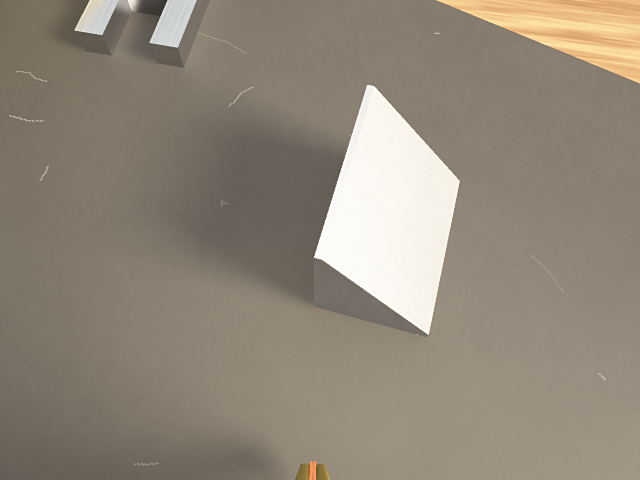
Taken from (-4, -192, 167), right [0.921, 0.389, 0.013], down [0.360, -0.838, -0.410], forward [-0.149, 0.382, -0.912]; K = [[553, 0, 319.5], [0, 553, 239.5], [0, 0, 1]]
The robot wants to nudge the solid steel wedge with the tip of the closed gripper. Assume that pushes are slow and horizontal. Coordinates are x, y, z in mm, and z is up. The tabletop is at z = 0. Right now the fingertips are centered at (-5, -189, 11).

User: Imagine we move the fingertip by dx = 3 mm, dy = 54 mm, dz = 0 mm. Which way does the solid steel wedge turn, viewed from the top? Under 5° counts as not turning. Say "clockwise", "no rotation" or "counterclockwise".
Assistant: counterclockwise

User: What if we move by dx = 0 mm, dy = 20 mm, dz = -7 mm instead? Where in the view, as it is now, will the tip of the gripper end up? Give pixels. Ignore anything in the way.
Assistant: (340, 406)
